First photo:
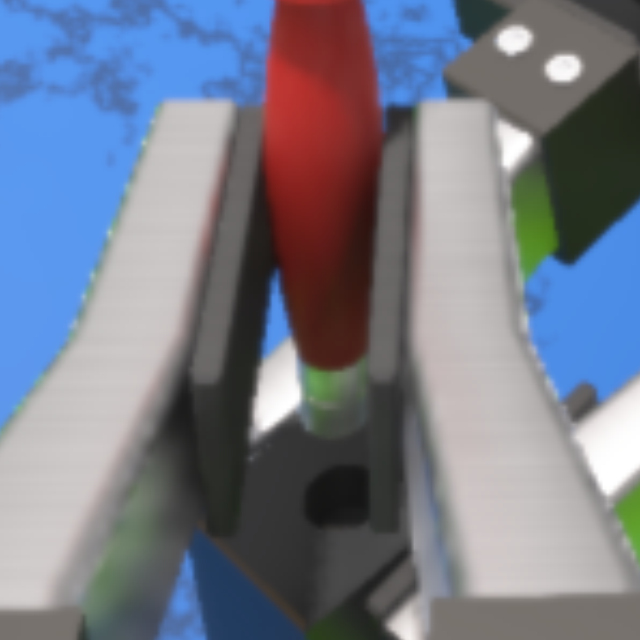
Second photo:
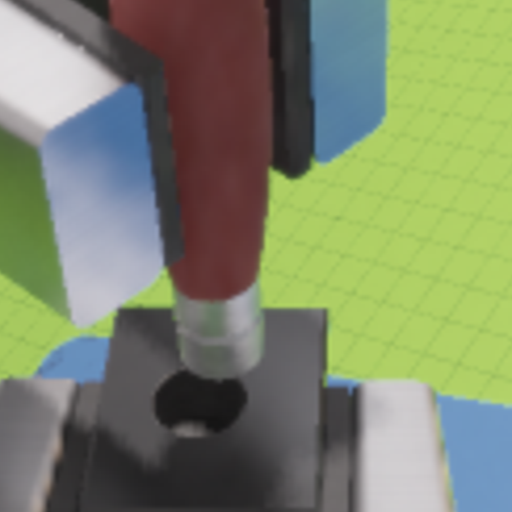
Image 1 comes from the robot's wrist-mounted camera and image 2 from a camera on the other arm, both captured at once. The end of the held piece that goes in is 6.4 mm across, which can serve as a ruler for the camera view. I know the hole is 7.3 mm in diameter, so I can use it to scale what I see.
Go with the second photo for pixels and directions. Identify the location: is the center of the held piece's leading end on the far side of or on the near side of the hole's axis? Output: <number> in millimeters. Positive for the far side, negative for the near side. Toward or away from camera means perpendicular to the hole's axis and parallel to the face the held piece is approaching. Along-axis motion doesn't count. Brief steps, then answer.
The second photo: tip at [222, 348], hole at [198, 399]
The first photo: tip at [335, 411], hole at [342, 496]
Let g be the gap along the axis, d the offset away from the second photo's camera, and s the offset to the right in the second photo
s ≈ 2.0 mm
In the second photo it looks 3.6 mm out along the axis: 0.66 g + 0.76 d - 0.01 s = 3.6
In the first photo it looks 7.3 mm out along the axis: 0.62 g - 0.52 d + 0.59 s = 7.3
Solving: g = 8.0 mm, d = -2.2 mm
Final answer: -2.2
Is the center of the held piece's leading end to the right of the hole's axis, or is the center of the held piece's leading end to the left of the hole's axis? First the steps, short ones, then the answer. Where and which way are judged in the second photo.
Tip at [222, 348], hole at [198, 399]
Gap along the axis ≈ 8.1 mm
Pushed straight in, it lands at [225, 418]
Its miss has a component of 25.7 px right
Scale that way ≈ 12.82 px/mm
Offset = 25.7 / 12.82 = 2.0 mm
Final answer: right
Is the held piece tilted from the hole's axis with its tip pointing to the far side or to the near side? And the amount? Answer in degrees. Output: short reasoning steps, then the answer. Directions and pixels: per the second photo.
Tip at [222, 348]
30 mm back along its center line: [191, 40]
If it were straight, that would be at [210, 30]
The difference has a component of 9.4 px to the near side
At about 9.12 px/mm, that's 9.4 / 9.12 = 1.0 mm
Its rear end leans asin(1.0 / 30) = 2° that way, so its tip points to the far side
Final answer: far side, 2°
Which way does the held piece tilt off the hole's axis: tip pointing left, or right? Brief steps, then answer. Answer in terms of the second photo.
Tip at [222, 348]
30 mm back along its center line: [191, 40]
If it were straight, that would be at [210, 30]
The difference has a component of 18.9 px left
At about 15.94 px/mm, that's 18.9 / 15.94 = 1.2 mm
Its rear end leans asin(1.2 / 30) = 2° that way, so its tip points right
Final answer: right
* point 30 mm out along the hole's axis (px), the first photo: [313, 259]
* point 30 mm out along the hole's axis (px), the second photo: [182, 108]
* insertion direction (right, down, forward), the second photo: [-0.08, 0.79, 0.61]
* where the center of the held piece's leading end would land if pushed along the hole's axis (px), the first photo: [342, 470]
